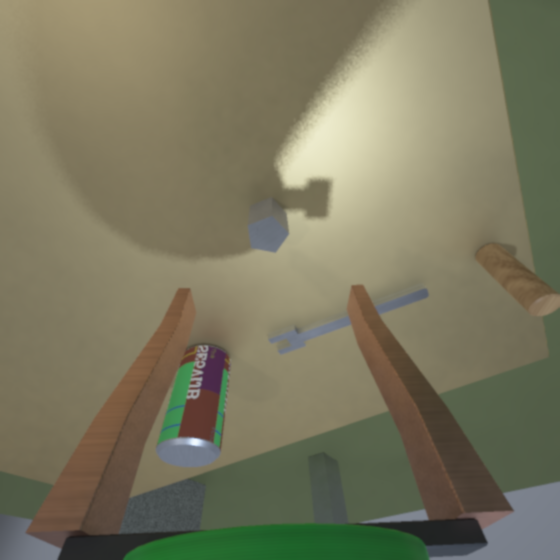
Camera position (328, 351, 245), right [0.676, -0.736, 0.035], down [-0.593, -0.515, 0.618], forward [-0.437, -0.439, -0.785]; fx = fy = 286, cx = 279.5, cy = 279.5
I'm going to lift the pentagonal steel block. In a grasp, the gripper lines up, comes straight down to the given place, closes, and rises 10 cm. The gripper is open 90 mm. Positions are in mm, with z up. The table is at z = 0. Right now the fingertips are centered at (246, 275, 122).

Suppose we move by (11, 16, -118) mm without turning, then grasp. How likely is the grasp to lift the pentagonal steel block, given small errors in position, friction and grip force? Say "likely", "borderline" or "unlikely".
unlikely

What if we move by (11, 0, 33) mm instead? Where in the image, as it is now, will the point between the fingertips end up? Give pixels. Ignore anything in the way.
(287, 333)

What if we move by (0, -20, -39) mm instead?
(291, 276)

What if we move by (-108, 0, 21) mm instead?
(167, 408)

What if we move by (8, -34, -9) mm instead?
(319, 308)
